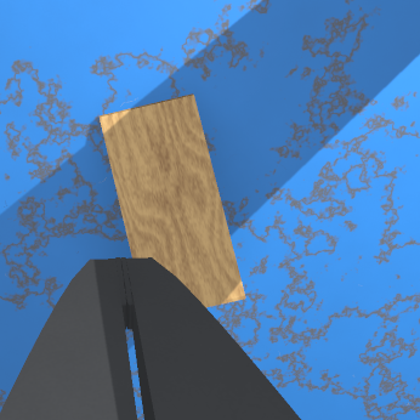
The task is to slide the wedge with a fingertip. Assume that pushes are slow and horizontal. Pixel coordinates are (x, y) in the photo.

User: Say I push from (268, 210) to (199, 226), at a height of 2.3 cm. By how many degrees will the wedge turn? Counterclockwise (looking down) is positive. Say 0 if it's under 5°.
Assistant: 0
